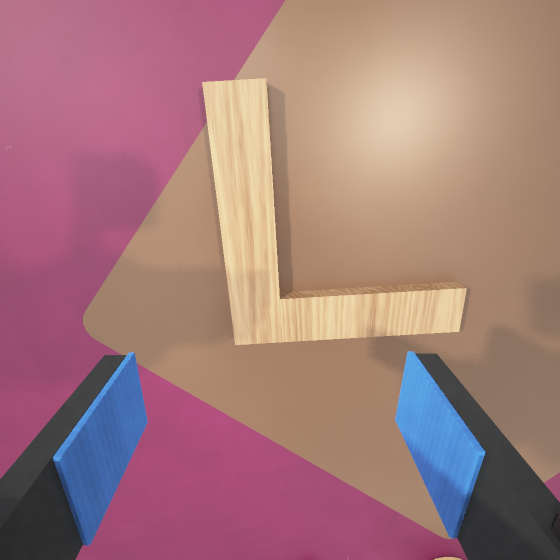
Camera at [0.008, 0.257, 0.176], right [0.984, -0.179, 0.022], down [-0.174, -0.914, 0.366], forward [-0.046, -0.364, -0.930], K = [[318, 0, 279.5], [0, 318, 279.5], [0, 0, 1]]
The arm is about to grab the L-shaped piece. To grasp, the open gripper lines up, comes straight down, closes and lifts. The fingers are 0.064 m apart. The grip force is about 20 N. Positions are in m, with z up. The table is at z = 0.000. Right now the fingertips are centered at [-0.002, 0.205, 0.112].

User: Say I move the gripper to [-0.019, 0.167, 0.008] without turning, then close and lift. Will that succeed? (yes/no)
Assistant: no

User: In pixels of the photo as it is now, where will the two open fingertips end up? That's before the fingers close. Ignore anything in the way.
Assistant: [201, 322] and [308, 322]

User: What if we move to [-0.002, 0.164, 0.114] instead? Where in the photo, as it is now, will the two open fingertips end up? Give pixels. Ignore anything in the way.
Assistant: [186, 503] and [408, 500]

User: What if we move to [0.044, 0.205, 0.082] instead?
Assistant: [313, 303] and [506, 303]

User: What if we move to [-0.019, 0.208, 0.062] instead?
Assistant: [146, 301] and [309, 300]
